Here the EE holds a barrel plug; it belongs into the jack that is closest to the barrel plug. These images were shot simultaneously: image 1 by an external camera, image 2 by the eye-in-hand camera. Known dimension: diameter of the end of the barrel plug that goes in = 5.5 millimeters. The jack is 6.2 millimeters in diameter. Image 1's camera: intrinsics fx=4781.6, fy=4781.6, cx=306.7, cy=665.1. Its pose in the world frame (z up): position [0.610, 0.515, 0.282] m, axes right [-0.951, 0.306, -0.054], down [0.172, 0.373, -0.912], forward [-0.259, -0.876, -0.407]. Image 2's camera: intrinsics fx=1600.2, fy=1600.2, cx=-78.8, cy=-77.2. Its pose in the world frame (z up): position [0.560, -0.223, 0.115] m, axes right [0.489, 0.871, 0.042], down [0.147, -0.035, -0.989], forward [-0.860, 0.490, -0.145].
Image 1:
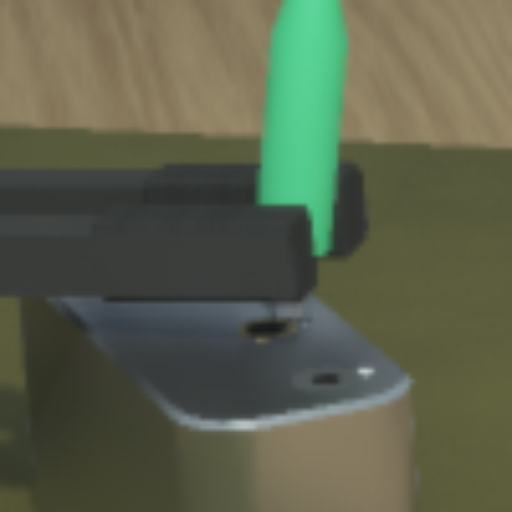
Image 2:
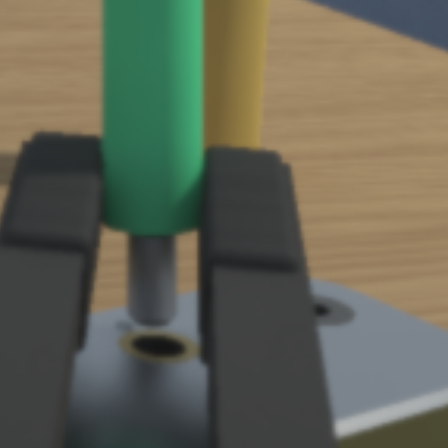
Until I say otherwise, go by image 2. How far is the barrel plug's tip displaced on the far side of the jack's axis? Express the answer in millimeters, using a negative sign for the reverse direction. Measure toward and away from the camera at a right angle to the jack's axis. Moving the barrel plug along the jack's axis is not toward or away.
2.6

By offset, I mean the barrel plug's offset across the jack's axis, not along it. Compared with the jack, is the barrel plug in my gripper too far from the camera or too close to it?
It's too far from the camera.

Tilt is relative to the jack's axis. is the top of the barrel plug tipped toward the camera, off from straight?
no

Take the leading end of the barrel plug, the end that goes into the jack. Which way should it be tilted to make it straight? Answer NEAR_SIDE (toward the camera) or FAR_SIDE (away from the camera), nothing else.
FAR_SIDE

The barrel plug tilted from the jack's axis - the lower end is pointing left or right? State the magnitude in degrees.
4° right

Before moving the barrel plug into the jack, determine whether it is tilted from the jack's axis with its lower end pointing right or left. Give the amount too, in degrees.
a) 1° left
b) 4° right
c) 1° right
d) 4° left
b

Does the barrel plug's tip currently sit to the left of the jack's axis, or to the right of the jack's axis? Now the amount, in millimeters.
0.9 mm left

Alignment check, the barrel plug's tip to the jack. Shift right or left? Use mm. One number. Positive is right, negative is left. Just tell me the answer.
0.9

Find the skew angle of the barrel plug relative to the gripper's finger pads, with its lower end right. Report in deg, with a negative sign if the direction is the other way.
4
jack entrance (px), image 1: [267, 328]
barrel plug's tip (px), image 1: [285, 317]
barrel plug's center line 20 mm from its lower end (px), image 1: [297, 185]
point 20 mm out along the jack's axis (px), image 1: [259, 197]
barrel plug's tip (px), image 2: [151, 322]
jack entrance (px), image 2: [158, 346]
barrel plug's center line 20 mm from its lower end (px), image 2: [151, 145]
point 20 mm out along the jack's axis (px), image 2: [170, 172]
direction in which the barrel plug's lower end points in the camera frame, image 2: [0.00, 1.00, 0.02]
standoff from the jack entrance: 1.6 mm
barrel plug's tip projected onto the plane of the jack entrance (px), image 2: [150, 336]
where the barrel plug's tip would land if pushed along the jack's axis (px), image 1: [286, 327]
